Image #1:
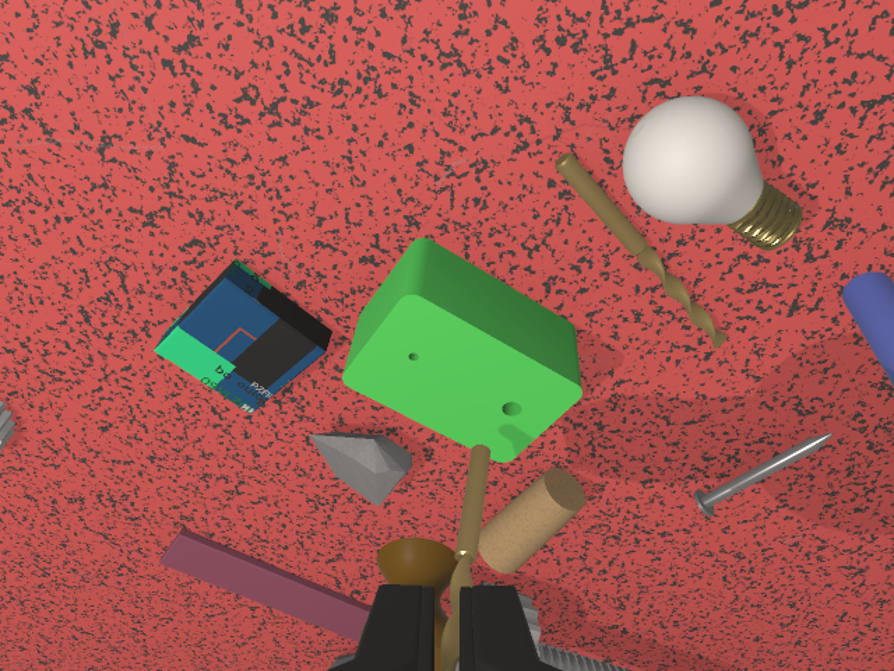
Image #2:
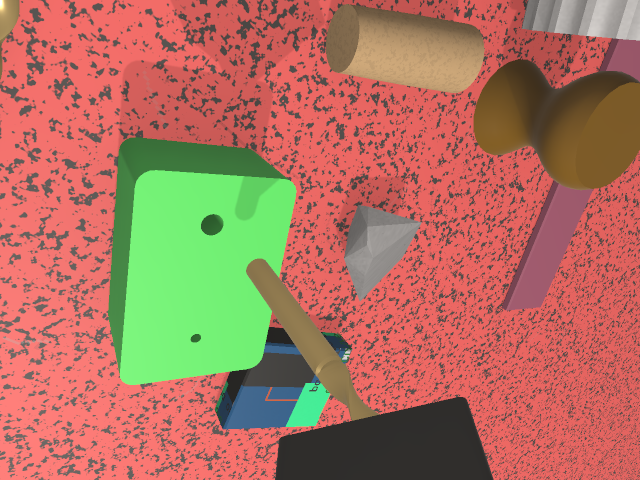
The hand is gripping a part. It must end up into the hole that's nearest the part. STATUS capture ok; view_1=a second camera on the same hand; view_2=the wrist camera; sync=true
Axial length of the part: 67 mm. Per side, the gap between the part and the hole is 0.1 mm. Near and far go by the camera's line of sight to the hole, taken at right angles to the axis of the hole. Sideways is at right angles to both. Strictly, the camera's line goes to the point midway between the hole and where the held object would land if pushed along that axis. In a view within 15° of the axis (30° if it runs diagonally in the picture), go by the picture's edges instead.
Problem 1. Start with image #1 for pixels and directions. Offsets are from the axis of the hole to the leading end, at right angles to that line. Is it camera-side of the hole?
No.

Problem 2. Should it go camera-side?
Yes.

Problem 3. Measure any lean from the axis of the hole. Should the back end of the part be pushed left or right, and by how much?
Right, 4.0°

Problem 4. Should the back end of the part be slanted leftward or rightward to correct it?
It should be slanted rightward.
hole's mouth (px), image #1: x=511, y=409
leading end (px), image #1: x=481, y=449
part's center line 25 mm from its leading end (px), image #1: x=468, y=537
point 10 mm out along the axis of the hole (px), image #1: x=511, y=438
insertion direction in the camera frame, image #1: [0.07, -0.62, 0.78]
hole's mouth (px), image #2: x=212, y=224
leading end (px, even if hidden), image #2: x=256, y=267
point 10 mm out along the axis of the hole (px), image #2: x=226, y=245
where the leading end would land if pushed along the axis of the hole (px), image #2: x=238, y=243
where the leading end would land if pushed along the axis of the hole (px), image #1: x=482, y=416

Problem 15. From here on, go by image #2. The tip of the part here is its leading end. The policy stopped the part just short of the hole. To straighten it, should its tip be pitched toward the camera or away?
Its tip should be pitched away from the camera.

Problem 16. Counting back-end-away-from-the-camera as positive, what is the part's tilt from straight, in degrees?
4.0 degrees
